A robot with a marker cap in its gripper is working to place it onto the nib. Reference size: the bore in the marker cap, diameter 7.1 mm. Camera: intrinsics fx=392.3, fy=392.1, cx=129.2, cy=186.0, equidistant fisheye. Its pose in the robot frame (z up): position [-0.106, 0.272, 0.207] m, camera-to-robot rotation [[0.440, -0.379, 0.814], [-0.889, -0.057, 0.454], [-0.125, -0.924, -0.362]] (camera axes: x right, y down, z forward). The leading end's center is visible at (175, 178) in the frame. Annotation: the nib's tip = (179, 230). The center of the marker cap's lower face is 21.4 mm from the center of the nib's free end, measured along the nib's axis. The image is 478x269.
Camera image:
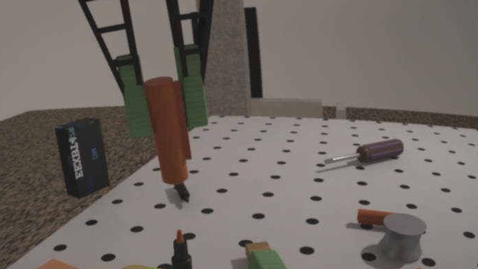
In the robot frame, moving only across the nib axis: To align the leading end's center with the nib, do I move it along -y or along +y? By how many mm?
-y, 0.8 mm
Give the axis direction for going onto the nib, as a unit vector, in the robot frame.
[0.00, 0.00, -1.00]
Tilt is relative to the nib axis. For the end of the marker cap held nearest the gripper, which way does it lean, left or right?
left
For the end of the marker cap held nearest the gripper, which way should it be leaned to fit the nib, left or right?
right
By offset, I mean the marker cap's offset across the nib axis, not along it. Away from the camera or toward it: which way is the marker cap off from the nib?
away
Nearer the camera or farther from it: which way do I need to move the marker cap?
Nearer the camera.
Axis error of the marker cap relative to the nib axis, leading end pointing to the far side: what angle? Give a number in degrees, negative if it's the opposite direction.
+9
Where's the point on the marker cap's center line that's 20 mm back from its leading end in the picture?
(167, 130)
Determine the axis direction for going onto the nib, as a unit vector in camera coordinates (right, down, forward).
[0.13, 0.92, 0.36]
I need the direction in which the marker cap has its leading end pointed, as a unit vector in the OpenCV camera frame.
[0.20, 0.84, 0.50]
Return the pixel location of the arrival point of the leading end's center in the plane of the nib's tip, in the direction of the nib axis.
(179, 227)
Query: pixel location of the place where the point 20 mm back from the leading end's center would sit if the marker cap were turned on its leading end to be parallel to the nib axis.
(170, 127)
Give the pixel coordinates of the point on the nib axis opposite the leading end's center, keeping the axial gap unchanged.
(175, 180)
